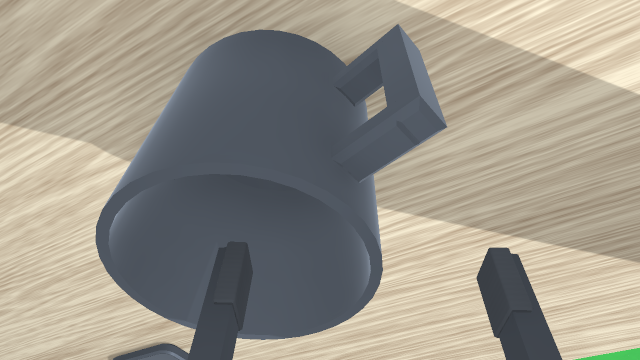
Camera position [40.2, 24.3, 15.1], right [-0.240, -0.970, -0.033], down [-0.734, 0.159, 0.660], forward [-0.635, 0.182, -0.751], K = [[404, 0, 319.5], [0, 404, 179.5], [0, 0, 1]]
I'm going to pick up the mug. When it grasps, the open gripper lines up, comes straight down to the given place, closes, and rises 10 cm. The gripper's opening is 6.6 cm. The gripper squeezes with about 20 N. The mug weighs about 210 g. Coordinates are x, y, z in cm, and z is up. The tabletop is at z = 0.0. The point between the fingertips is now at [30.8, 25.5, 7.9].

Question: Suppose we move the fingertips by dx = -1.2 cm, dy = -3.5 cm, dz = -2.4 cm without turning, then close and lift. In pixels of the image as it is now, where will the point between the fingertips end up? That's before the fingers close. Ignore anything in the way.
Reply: [469, 209]

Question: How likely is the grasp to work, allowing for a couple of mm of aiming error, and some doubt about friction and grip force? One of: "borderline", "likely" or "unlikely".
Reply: unlikely

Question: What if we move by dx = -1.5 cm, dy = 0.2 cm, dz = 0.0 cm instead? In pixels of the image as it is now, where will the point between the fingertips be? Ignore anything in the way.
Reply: [366, 289]

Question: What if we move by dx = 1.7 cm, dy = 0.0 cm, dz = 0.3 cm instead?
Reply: [354, 228]

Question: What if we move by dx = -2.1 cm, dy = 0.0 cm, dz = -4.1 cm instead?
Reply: [368, 208]

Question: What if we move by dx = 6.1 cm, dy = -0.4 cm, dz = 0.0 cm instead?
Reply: [332, 62]

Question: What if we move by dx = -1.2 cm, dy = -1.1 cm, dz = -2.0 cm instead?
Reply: [399, 230]

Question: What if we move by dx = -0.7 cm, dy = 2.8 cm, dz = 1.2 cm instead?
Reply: [273, 319]

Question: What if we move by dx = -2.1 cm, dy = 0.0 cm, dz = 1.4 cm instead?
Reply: [380, 344]
